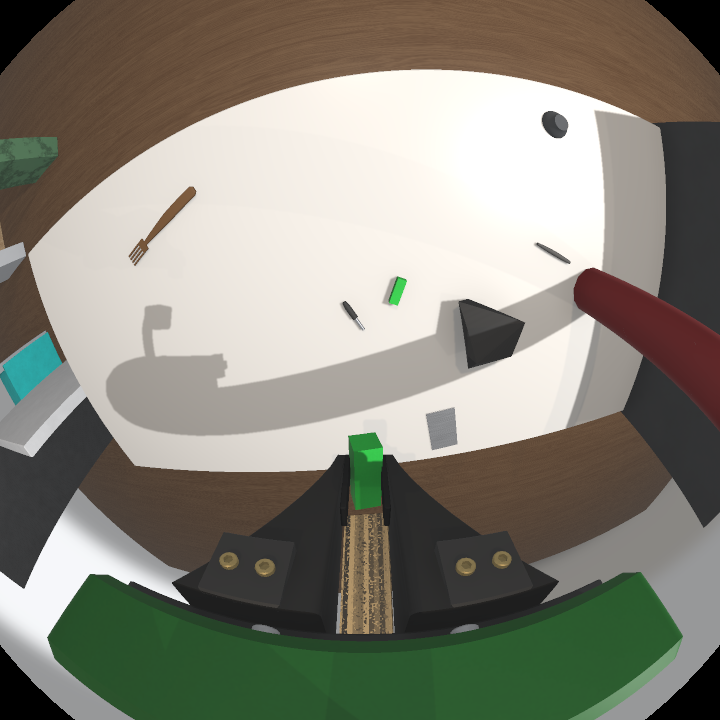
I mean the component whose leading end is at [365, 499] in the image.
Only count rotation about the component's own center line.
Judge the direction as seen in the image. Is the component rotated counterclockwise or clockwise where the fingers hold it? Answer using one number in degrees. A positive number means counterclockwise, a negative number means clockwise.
13
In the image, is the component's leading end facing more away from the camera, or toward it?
away
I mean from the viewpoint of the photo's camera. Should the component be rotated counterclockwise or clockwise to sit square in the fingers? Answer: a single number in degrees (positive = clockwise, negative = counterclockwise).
13
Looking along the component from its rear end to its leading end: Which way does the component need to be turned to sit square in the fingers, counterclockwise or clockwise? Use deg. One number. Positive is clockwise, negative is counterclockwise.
13
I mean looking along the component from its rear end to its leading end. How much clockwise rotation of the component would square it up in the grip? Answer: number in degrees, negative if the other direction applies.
13
